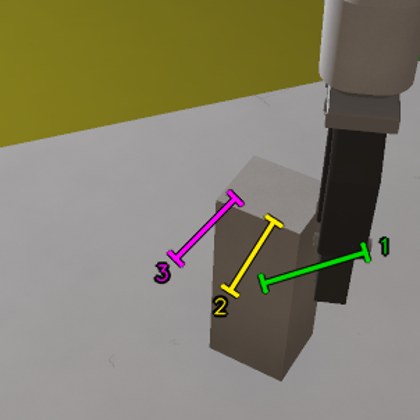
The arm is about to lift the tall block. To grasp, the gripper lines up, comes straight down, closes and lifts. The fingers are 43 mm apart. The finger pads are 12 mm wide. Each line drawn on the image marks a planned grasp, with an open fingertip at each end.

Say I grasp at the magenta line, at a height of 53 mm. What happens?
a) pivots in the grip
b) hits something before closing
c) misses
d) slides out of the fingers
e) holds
c
